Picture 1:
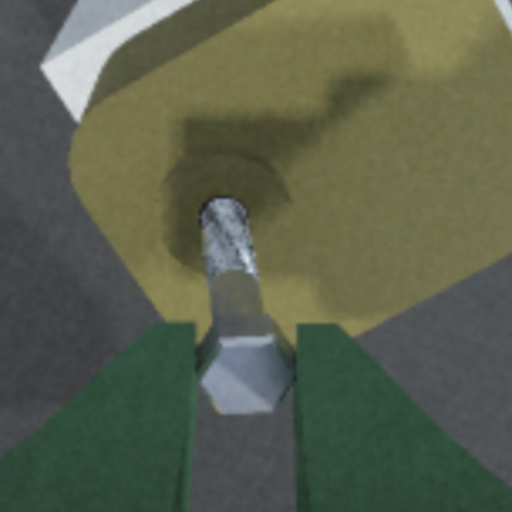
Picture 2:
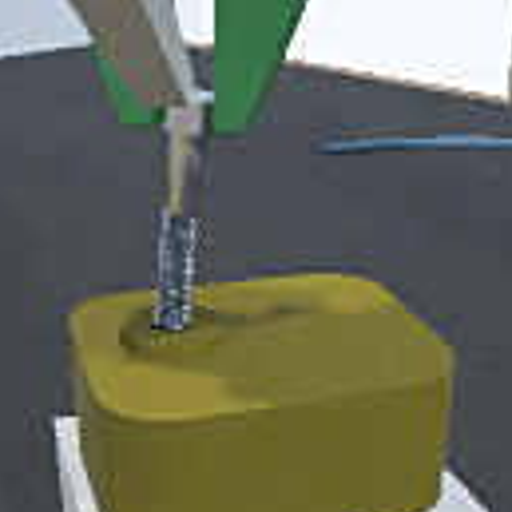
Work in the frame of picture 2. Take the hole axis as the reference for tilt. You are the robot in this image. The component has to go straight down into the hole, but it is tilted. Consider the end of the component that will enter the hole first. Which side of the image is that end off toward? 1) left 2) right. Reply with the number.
1
